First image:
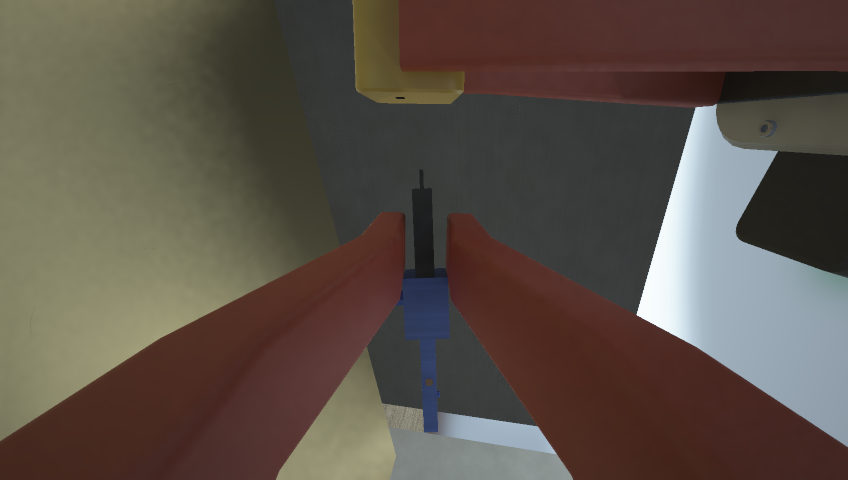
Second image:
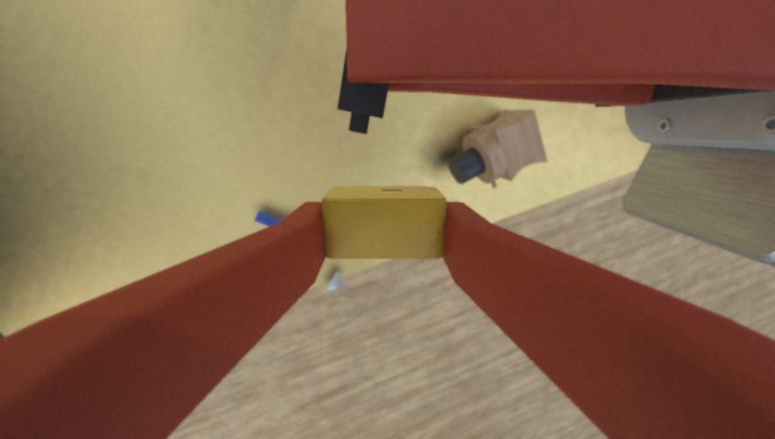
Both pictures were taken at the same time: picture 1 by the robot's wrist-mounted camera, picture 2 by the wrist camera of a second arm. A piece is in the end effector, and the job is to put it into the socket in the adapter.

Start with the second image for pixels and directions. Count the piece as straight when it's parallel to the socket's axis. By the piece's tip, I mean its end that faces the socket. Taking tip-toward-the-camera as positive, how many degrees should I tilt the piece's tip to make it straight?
3 degrees
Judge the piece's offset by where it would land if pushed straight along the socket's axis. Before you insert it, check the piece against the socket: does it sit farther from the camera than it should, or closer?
Closer
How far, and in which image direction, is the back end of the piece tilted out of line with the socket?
11° to the right
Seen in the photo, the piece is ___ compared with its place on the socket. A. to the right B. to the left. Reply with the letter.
B
